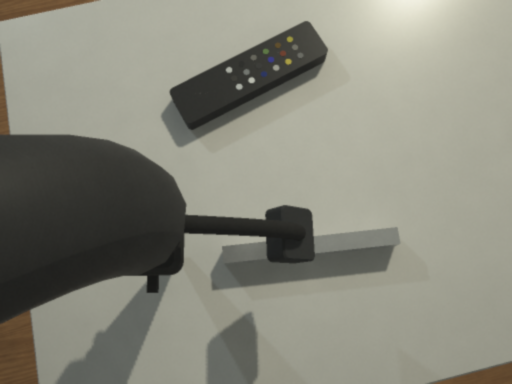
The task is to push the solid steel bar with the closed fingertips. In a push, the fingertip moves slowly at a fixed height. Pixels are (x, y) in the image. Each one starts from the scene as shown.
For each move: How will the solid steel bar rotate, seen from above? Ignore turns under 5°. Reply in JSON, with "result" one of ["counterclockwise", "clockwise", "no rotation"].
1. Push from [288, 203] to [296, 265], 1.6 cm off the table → {"result": "counterclockwise"}
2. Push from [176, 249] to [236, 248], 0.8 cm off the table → {"result": "no rotation"}
